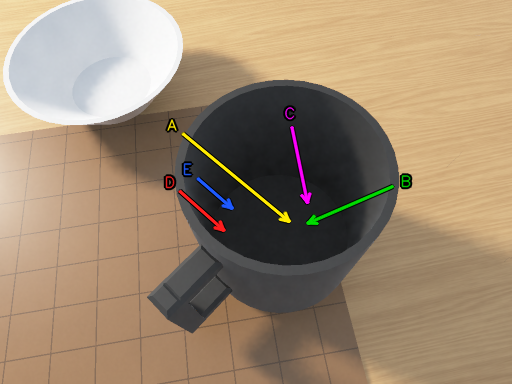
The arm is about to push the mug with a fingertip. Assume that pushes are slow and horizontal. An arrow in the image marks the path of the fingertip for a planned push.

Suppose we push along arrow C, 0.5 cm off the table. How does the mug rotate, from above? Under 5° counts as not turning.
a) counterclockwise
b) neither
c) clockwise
c
